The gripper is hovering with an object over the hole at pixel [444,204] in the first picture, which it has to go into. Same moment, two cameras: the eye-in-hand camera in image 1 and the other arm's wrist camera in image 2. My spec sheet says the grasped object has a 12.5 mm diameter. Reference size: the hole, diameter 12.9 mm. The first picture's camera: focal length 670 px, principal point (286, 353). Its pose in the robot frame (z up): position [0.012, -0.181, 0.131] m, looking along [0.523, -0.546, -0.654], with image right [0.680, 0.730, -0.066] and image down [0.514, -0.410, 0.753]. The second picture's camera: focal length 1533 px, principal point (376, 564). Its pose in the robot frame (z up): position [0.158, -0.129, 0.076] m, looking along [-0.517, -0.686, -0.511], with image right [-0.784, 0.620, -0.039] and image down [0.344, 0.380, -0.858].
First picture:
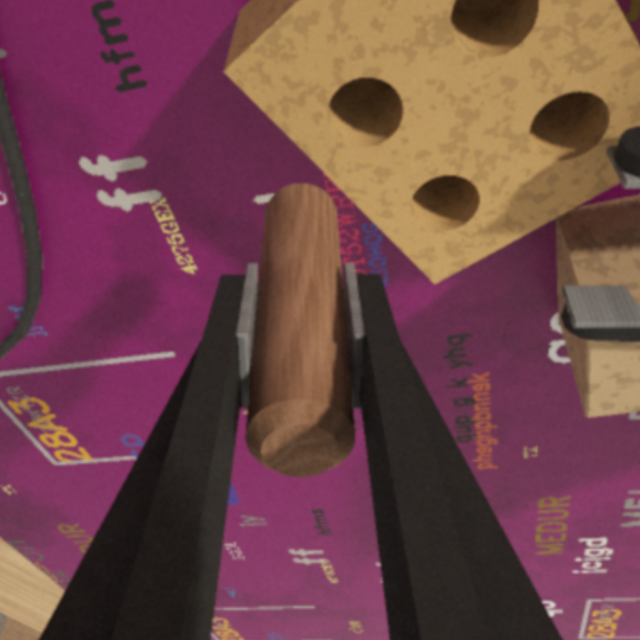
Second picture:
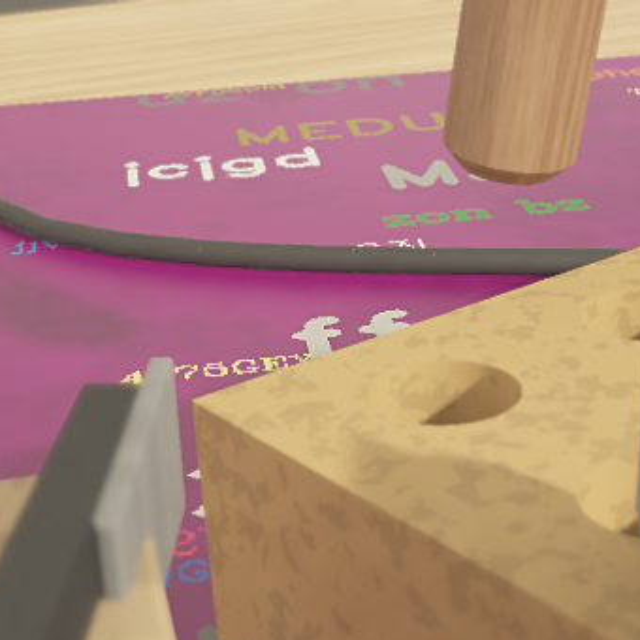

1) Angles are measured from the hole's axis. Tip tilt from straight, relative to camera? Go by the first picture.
9° away from the camera.
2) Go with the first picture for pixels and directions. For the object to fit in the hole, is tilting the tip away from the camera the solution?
No
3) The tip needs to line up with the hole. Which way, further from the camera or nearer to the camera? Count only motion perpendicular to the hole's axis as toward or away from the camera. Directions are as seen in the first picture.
Further
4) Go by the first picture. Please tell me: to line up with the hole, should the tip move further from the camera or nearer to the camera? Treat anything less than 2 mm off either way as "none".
Further
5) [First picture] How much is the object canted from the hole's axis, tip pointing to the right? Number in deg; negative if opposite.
-4
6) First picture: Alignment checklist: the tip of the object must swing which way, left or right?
right
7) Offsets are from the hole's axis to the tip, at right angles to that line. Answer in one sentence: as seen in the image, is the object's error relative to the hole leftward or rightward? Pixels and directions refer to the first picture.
Its error is leftward.
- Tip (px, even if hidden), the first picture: (300, 211)
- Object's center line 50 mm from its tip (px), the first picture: (300, 412)
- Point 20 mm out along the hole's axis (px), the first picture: (455, 275)
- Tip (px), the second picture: (505, 167)
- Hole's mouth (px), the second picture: (443, 391)
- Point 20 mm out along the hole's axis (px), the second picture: (438, 147)
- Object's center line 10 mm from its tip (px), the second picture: (524, 59)
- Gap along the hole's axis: 10 mm
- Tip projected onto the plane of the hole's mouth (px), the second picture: (505, 275)
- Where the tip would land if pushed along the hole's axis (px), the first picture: (303, 177)
